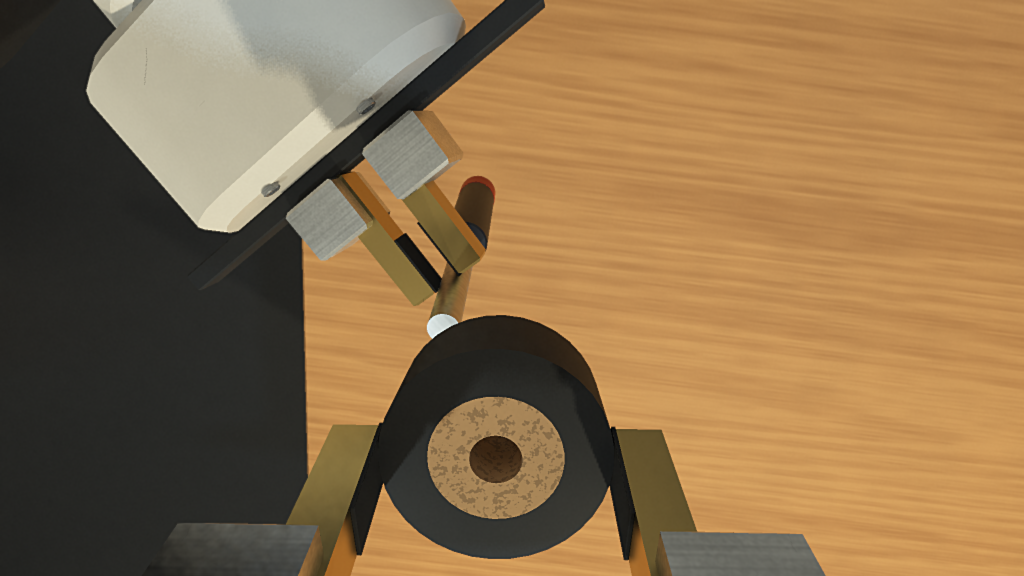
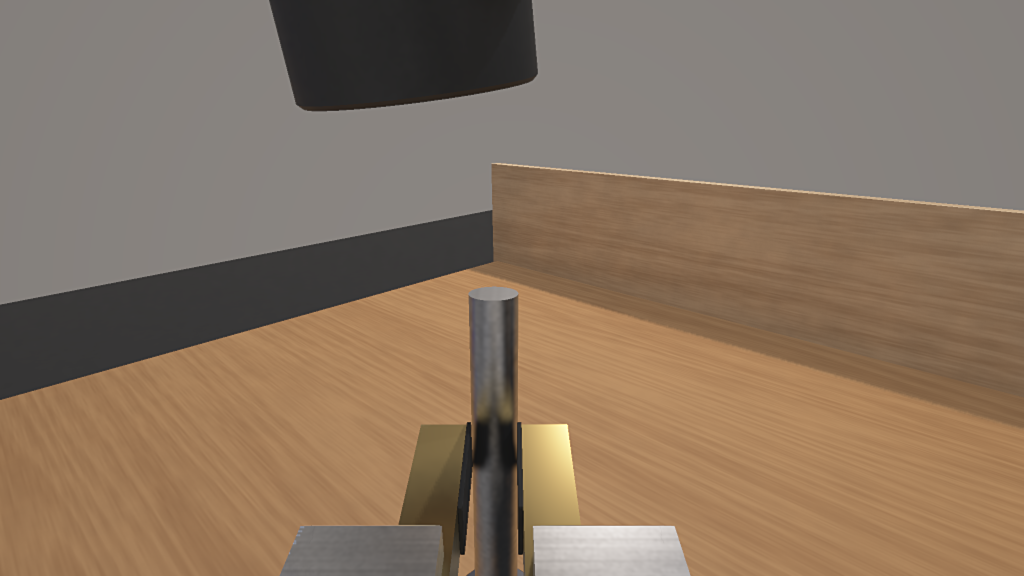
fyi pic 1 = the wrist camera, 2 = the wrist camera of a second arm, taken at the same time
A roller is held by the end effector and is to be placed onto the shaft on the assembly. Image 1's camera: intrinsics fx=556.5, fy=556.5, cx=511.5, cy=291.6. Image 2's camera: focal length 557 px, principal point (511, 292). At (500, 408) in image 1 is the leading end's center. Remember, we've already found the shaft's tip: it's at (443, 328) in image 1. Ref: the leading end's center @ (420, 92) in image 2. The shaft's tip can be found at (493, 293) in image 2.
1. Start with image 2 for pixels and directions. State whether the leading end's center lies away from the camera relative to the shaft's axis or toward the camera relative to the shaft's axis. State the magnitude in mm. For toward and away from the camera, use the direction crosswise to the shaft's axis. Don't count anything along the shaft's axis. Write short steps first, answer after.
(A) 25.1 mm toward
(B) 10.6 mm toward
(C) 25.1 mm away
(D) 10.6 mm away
Image 2: leading end at (420, 92), shaft at (493, 293)
Image 1: leading end at (500, 408), shaft at (443, 328)
Let g be the gap along the axis, d the offset away from image 2's camera, and s the offset to the right in image 2
s ≈ -11.3 mm
In image 2 it looks 33.9 mm out along the axis: 0.96 g + 0.28 d + 0.02 s = 33.9
In image 1 it looks 14.9 mm across the axis (right is positive): 0.85 d - 0.52 s = 14.9
Solving: g = 32.5 mm, d = 10.6 mm
=> D
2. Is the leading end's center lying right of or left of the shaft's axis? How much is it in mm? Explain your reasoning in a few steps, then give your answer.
Leading end at (420, 92), shaft at (493, 293)
Gap along the axis ≈ 32.4 mm
Pushed straight on, it lands at (428, 279)
Its miss has a component of 64.4 px left
Scale that way ≈ 5.71 px/mm
Offset = 64.4 / 5.71 = 11.3 mm
=> 11.3 mm left
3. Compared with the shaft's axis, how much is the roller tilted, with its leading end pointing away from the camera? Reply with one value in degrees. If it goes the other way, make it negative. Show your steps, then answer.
If it were straight, the roller would be seen about 94° from end-on
It's seen about 86° from end-on
Its rear end leans 94 - 86 = 8° toward the camera, so its leading end points away from the camera
=> 8
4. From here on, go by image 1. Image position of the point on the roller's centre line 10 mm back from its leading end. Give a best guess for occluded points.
(497, 433)
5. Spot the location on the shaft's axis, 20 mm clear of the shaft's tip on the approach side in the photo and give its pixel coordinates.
(432, 372)
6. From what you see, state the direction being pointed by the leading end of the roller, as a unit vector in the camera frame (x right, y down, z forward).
[0.02, -0.26, 0.97]
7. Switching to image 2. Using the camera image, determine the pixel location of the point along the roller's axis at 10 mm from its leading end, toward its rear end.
(409, 26)
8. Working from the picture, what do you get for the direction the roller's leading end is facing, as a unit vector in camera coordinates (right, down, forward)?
[0.11, 0.90, 0.42]
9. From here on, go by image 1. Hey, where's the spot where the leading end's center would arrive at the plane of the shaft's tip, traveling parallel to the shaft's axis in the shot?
(504, 329)
